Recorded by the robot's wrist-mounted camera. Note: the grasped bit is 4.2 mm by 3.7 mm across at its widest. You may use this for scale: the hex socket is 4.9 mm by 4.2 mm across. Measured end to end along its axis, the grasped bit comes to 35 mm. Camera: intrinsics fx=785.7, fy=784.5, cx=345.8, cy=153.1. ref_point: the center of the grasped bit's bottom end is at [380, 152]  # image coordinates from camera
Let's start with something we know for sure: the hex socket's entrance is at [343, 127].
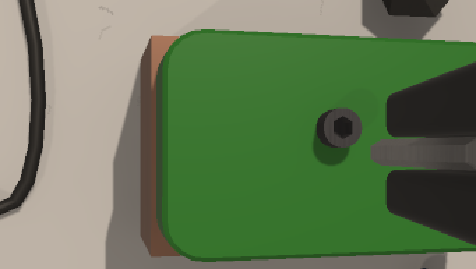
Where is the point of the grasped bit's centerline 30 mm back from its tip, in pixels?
[462, 153]
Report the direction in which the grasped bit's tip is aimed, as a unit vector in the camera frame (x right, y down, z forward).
[-0.30, -0.01, 0.95]
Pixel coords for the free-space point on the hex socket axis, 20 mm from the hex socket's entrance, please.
[375, 124]
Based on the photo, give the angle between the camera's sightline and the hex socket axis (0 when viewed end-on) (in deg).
17°
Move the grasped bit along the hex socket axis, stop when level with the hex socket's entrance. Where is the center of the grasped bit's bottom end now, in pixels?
[320, 152]
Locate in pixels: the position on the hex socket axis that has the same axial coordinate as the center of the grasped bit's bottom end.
[408, 120]
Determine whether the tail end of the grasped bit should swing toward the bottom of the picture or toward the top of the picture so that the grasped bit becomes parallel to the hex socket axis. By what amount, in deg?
0°
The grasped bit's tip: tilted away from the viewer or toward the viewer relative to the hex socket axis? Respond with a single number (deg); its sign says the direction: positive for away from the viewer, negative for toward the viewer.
0
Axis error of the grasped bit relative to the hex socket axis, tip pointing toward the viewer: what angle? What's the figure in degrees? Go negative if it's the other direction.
0
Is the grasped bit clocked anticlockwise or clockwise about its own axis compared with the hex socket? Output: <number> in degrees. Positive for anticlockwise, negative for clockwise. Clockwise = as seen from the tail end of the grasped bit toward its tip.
0
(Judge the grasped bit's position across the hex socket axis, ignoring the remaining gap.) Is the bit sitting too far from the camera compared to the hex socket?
No
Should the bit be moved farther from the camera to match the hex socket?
Yes
